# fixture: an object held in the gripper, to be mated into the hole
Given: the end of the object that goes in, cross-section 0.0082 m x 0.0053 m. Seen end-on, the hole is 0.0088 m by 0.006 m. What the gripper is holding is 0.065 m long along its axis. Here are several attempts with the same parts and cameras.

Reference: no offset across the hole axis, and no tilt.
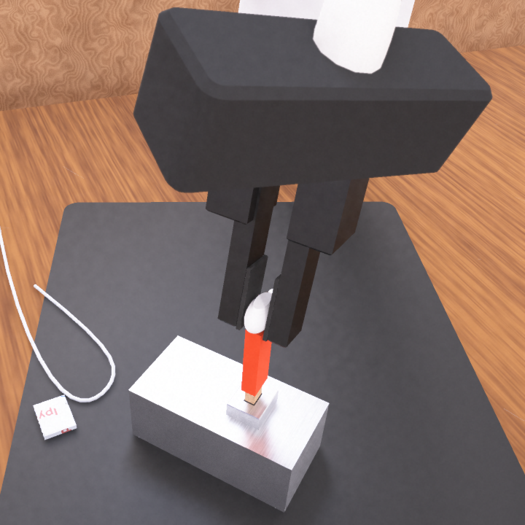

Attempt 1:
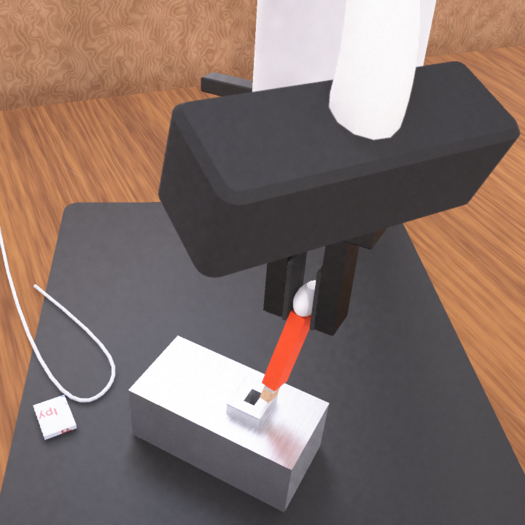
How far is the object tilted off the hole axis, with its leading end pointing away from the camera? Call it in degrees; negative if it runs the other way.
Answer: -15

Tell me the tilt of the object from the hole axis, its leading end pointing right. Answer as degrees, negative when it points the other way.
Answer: -14

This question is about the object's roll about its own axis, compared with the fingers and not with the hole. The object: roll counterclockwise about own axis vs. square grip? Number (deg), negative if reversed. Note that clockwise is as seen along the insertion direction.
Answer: -3

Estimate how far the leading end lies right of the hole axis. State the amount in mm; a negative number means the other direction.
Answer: 7
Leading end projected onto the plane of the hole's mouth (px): (267, 404)

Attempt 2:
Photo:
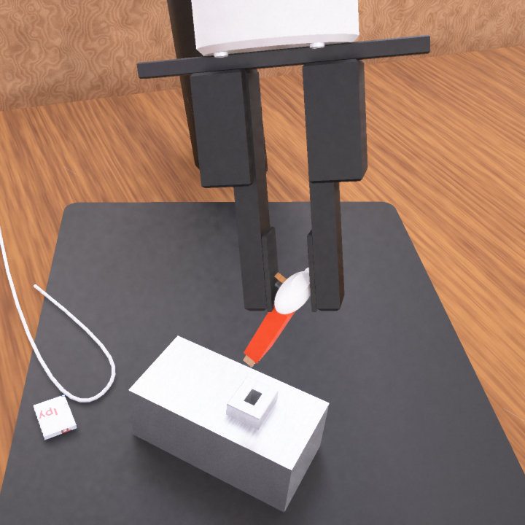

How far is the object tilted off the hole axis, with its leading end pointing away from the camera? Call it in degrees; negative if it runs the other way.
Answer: 13

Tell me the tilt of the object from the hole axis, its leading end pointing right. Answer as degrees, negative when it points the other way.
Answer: -15

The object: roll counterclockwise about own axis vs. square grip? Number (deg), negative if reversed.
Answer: -27

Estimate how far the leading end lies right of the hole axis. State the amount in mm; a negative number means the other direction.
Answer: -2
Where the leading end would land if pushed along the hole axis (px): (248, 396)
